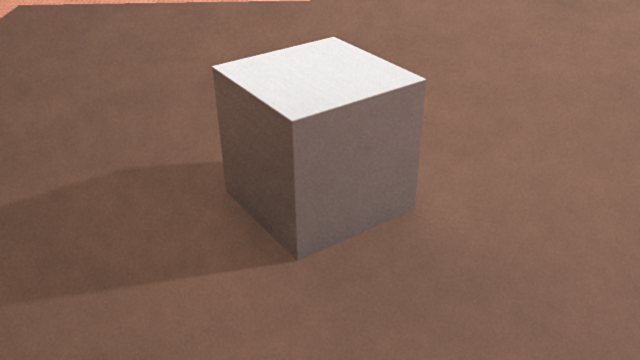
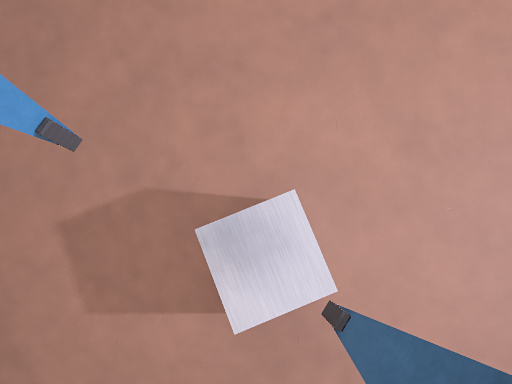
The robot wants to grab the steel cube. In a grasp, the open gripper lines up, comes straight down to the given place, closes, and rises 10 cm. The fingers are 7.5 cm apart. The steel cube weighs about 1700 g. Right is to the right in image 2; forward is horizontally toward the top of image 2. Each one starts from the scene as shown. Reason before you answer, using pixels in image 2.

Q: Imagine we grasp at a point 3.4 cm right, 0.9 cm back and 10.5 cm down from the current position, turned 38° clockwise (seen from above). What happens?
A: Open fingertips: [268, 184] and [317, 319]
Their height above the table: 6.6 cm
Way in: clear.
Between the pads: nothing. They close 0.6 cm short of it.
Answer: The fingers miss it, and close on air.

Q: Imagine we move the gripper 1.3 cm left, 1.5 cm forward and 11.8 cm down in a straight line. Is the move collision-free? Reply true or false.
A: Path of the gripper's tip: [198, 224] to [207, 209]
Height above the table: 17.1 cm to 5.3 cm
After 11.3 cm, a finger hits the steel cube at [266, 244].
Answer: false
